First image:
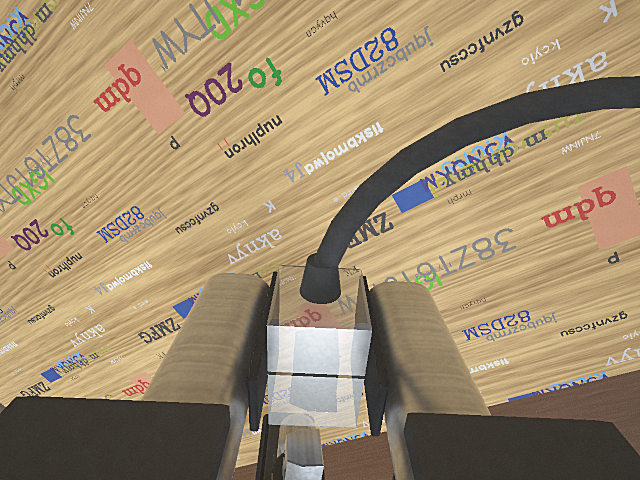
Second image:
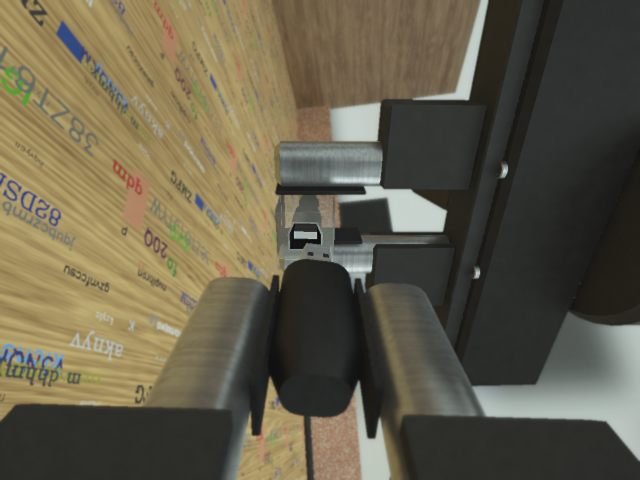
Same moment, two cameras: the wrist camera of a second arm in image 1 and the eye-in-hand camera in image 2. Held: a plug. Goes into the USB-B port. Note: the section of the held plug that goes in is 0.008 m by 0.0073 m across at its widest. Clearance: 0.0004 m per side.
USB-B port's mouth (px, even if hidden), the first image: (313, 389)
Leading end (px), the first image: (304, 446)
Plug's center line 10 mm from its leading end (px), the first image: (300, 474)
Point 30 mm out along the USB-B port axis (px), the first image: (307, 475)
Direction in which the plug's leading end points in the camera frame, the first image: [0.12, -0.89, -0.45]
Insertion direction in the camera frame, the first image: [0.05, -0.88, -0.47]
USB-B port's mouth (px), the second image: (305, 236)
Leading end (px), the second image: (316, 257)
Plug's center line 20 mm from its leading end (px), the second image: (316, 305)
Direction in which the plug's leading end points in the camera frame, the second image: [-0.01, -0.42, 0.91]
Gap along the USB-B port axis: 13.1 mm
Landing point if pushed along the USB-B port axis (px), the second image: (317, 232)
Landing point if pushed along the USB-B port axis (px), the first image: (306, 404)
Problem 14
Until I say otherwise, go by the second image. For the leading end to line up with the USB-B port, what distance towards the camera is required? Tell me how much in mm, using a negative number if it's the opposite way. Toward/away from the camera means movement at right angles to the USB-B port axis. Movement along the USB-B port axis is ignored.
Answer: -1.5
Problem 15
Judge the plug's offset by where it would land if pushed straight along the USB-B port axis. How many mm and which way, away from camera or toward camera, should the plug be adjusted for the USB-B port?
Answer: 1.5 mm away from the camera.
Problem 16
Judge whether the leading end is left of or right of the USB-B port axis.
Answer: Right
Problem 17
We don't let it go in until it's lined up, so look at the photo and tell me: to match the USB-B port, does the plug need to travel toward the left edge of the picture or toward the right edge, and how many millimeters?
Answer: Toward the left edge, 3.3 mm
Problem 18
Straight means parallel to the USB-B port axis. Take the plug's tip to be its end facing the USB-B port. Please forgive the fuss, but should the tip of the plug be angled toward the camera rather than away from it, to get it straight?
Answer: Yes
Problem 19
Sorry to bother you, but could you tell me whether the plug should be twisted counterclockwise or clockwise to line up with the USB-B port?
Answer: Counterclockwise
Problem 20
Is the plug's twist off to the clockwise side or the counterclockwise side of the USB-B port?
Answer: clockwise
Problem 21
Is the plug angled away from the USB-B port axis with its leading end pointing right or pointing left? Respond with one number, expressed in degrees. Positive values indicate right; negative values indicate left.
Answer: -1.0
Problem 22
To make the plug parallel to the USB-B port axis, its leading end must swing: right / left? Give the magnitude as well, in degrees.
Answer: 1.0 degrees right
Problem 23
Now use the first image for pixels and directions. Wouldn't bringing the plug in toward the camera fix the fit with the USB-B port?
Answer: No
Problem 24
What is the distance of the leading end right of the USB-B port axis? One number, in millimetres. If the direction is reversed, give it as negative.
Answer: -1.1
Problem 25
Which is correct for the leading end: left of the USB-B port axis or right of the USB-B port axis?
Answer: Left
